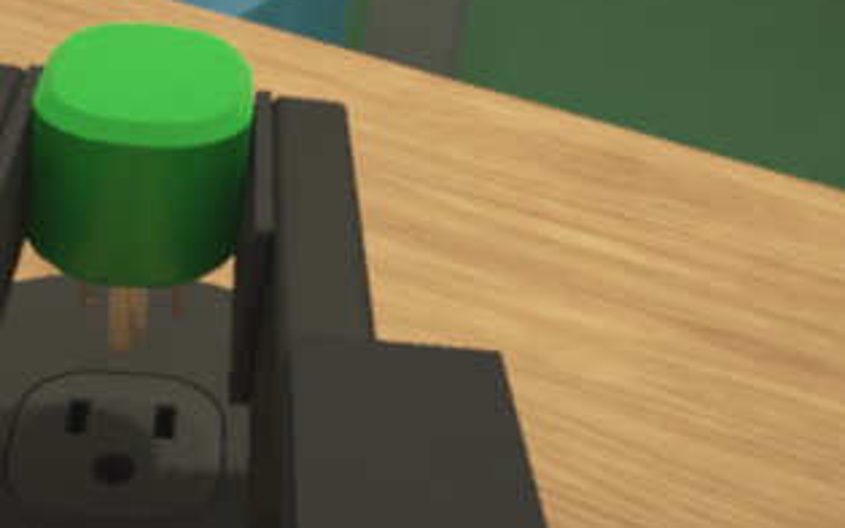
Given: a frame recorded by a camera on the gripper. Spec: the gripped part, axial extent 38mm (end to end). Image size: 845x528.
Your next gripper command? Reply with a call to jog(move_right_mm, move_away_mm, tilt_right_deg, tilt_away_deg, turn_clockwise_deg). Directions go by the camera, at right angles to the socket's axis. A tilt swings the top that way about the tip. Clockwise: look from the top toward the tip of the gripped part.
jog(0.0, -0.4, 0, 0, 0)

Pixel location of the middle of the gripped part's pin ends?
(129, 320)

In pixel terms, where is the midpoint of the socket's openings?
(118, 441)

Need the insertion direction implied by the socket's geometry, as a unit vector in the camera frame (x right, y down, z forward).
[-0.13, 0.94, 0.30]

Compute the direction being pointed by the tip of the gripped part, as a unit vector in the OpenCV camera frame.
[-0.12, 0.94, 0.31]

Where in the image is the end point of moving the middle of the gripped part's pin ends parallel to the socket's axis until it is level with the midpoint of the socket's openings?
(118, 439)

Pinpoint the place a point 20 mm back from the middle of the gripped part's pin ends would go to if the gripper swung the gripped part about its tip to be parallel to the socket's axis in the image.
(140, 192)
